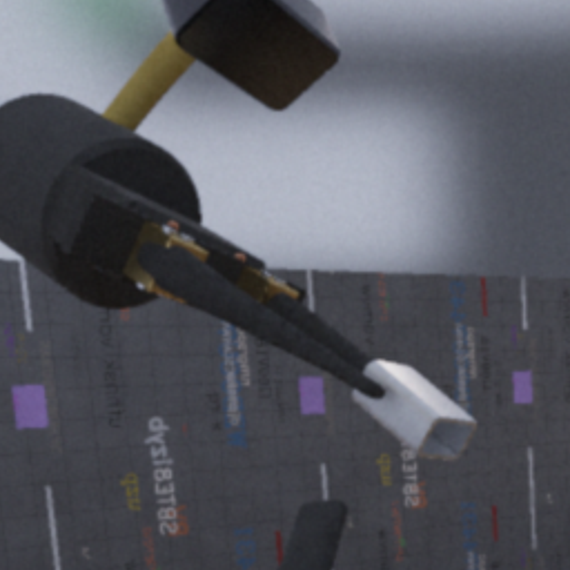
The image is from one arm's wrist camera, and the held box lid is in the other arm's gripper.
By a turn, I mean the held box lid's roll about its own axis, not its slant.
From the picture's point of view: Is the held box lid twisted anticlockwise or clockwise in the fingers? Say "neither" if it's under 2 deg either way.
anticlockwise
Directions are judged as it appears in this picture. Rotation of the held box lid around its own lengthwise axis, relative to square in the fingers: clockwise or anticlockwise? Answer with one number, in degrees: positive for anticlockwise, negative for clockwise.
7
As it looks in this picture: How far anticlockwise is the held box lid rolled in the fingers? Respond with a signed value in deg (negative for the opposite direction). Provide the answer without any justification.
7
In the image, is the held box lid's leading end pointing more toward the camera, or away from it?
toward
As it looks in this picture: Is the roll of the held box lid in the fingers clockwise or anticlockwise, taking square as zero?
anticlockwise
